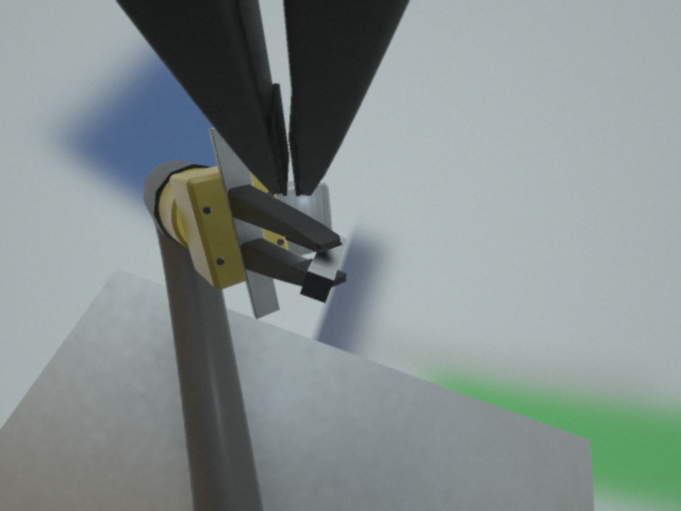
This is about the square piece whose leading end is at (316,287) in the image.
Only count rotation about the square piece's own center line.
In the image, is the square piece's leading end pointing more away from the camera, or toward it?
toward

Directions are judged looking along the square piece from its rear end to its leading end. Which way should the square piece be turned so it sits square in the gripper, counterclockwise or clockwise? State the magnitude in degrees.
clockwise, 27°

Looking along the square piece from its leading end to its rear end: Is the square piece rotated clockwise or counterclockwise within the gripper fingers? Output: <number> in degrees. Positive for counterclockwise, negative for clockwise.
-27
